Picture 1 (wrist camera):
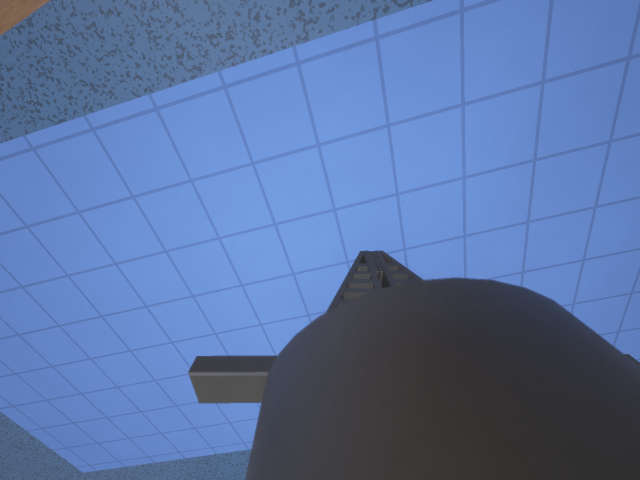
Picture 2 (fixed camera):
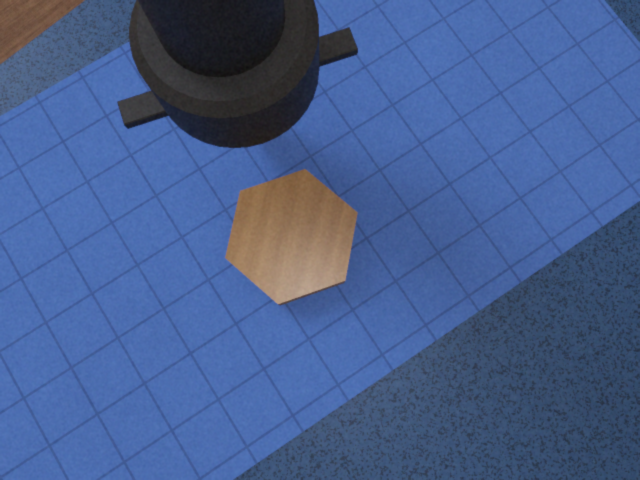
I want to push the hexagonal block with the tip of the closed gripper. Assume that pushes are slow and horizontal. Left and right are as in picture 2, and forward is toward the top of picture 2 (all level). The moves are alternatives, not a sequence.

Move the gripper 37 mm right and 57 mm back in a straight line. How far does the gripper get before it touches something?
About 31 mm

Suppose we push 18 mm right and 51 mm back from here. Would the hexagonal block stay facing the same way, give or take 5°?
Yes

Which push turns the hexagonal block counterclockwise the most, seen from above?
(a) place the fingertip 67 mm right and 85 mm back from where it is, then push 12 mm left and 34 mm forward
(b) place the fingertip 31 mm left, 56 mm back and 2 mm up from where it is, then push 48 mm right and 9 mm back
(a)

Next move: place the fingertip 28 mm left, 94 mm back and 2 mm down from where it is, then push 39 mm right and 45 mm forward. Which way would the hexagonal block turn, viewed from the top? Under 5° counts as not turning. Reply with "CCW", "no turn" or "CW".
CW

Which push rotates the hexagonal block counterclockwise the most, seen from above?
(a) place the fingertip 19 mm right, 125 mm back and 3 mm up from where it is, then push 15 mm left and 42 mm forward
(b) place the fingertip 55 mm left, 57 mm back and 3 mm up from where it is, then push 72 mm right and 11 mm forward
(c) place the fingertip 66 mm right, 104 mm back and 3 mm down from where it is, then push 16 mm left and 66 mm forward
(c)

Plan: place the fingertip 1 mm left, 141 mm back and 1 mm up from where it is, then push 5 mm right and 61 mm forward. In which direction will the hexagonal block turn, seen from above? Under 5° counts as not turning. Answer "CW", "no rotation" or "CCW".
CW

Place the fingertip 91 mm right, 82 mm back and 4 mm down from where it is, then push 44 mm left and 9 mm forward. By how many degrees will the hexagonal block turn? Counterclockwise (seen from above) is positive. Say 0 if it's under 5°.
0

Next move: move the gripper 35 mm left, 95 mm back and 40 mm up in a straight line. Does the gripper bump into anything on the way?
No.

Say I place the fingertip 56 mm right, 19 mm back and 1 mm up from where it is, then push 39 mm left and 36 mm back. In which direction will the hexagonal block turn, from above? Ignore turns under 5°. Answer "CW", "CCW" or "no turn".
CCW

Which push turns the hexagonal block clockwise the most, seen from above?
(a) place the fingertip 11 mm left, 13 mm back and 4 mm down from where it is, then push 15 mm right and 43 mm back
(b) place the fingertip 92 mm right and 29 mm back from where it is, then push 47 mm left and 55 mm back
(b)
